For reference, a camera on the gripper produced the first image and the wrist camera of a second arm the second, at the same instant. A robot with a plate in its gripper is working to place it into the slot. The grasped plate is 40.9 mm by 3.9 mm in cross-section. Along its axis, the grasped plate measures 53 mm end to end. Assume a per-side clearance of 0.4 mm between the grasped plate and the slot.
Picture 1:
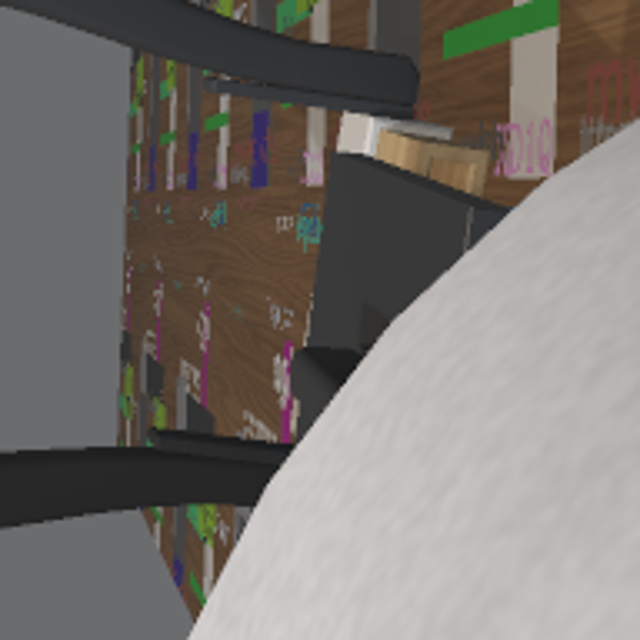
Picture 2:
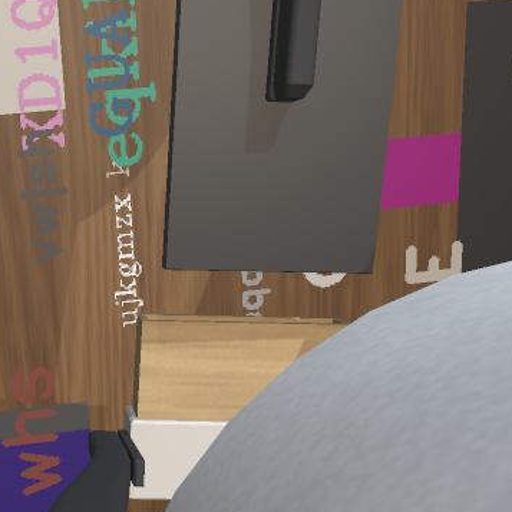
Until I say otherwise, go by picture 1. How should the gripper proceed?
Roll the plate 2° clockwise, as seen from its tail end. Shift the plate 14.6 mm right and 2.6 mm down in the image. Then push it straight in.

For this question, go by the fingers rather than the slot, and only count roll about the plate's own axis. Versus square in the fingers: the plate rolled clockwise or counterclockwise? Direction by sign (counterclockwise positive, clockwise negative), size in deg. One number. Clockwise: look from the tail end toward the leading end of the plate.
-5
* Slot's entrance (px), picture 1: (423, 326)
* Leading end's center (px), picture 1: (325, 324)
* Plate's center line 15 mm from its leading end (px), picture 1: (356, 350)
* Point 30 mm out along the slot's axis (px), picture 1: (493, 378)
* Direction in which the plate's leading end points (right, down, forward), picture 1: [0.01, -0.09, 1.00]
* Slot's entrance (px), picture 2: (242, 319)
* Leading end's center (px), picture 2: (266, 270)
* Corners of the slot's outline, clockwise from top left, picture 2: (146, 315), (332, 319), (341, 323), (150, 319)
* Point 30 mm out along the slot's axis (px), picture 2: (254, 180)
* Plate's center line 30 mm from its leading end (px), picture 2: (279, 112)
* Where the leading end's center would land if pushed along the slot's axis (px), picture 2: (260, 333)
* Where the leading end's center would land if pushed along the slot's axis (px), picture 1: (306, 305)
